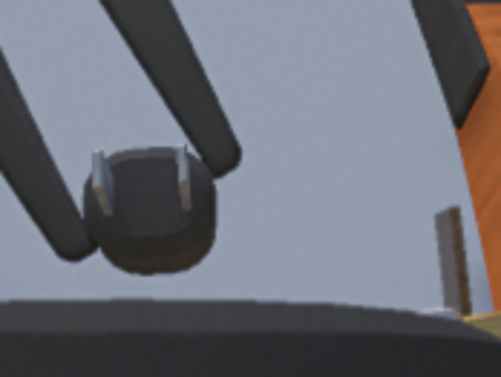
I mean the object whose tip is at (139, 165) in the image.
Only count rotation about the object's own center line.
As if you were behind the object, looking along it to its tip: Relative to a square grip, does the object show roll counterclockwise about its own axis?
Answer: yes
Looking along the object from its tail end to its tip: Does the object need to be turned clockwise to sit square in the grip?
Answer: yes
